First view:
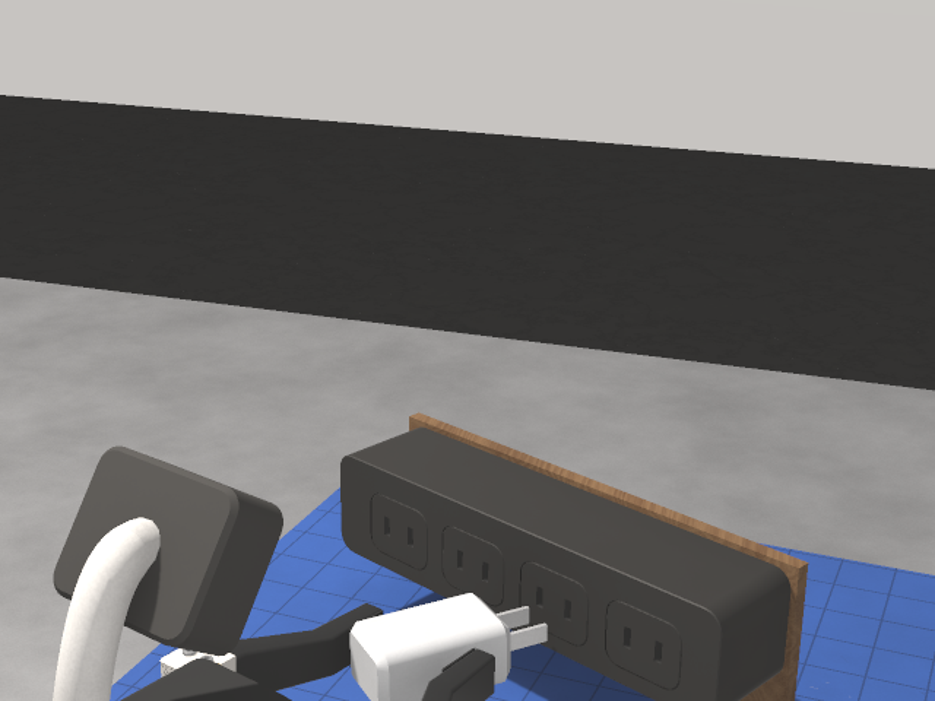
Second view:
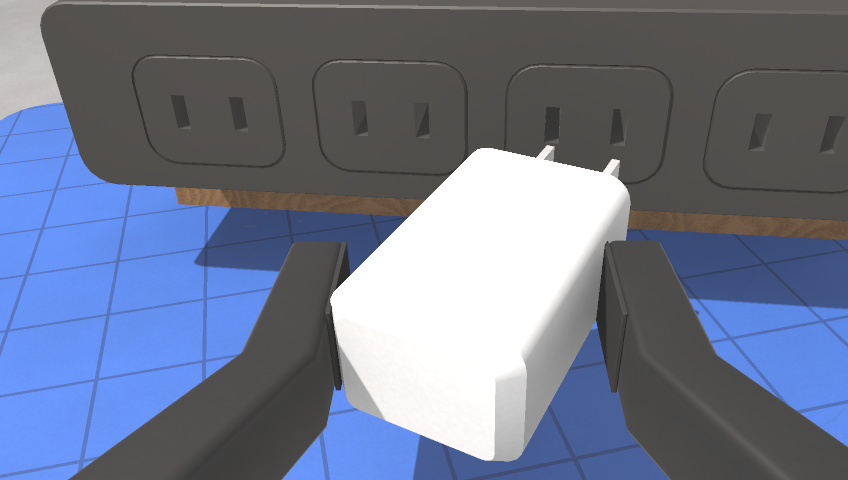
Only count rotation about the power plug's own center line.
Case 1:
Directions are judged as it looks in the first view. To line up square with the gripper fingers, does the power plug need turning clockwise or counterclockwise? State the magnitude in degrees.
0°
